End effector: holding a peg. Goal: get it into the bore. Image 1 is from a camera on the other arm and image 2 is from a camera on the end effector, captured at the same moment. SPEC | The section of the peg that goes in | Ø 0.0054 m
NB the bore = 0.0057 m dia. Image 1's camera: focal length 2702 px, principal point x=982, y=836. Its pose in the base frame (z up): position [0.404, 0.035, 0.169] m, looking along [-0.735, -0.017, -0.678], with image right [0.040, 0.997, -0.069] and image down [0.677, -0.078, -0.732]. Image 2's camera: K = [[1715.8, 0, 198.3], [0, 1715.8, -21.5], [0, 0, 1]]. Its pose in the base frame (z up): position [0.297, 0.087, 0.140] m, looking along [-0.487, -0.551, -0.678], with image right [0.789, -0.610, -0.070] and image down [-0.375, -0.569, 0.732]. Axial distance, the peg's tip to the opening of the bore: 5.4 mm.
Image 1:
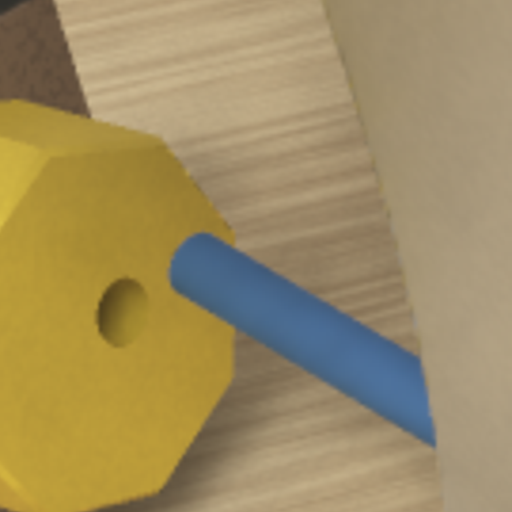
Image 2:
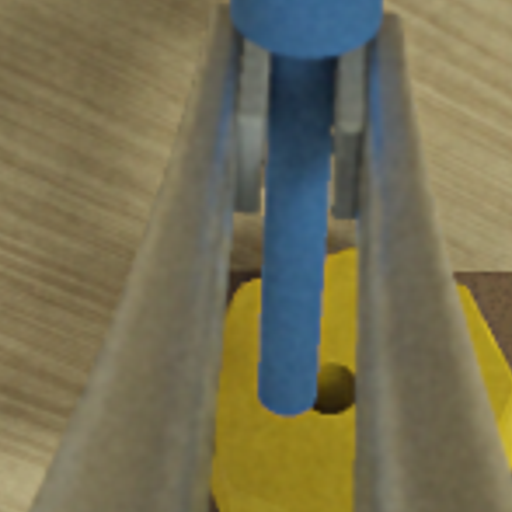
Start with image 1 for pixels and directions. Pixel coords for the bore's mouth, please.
x=123, y=312

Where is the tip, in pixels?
x=191, y=261

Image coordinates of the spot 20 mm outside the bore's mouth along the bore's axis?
x=311, y=368

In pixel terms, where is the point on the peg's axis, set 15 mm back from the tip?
x=330, y=344

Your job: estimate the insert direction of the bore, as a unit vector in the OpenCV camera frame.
[-0.86, -0.30, 0.41]

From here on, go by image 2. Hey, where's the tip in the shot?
x=286, y=396

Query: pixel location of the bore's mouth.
x=330, y=388

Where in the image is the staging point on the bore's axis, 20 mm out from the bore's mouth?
x=321, y=272

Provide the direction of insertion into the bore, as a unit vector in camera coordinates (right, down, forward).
[0.10, 0.68, 0.73]

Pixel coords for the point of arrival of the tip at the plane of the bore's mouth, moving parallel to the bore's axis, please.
x=290, y=424

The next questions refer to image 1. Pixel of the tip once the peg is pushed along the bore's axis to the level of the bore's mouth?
x=141, y=247

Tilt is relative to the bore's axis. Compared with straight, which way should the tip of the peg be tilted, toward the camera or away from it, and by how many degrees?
Away from the camera, 5°

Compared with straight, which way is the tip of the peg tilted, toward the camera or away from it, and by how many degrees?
Toward the camera, 5°

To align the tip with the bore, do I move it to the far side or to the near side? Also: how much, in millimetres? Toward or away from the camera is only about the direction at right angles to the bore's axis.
0.2 mm to the near side
